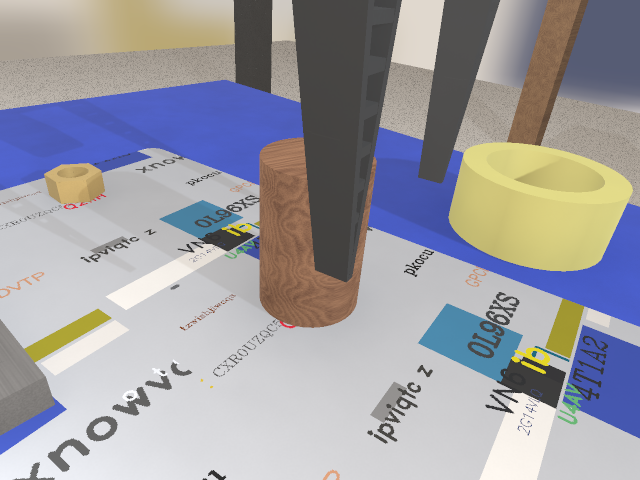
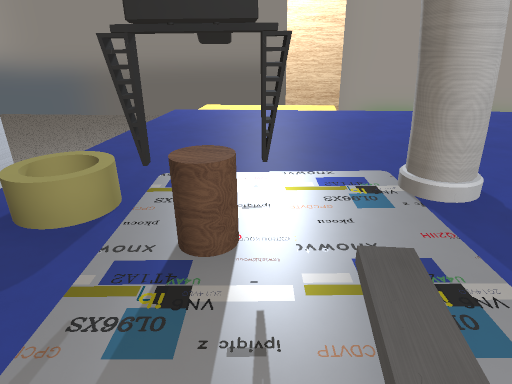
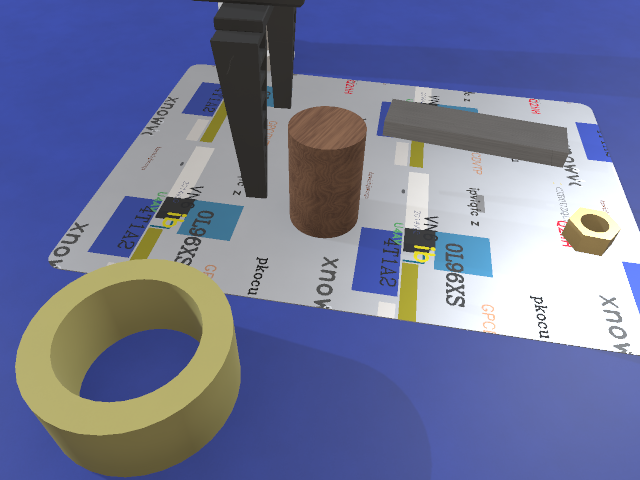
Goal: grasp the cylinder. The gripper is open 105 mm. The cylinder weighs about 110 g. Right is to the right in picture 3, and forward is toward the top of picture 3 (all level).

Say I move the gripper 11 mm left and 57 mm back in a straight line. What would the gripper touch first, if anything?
Nothing
